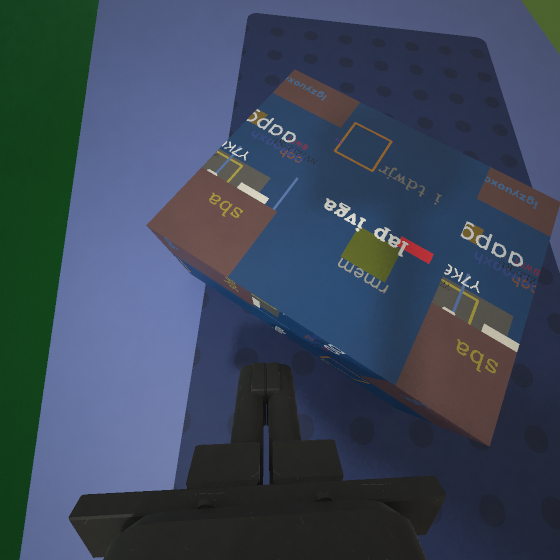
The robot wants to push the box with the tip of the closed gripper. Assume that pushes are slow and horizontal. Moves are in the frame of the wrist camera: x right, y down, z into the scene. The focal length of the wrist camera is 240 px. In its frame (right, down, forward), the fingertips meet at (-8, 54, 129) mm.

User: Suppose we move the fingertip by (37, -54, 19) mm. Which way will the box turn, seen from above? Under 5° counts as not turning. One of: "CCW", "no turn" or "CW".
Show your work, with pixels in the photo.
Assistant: The push goes from (265, 379) to (327, 279).
In the photo, it goes mostly up.
The center of mass is at (346, 243). Projected to the push's height, it's at (356, 229).
The push's line passes through the center of mass.
Pushing up, through the center of mass, slides it with almost no turn.
Answer: no turn

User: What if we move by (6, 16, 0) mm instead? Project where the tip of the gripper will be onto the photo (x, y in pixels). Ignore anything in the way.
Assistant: (276, 408)

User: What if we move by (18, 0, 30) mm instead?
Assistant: (295, 360)

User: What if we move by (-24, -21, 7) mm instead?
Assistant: (224, 338)

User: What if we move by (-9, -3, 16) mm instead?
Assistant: (252, 363)
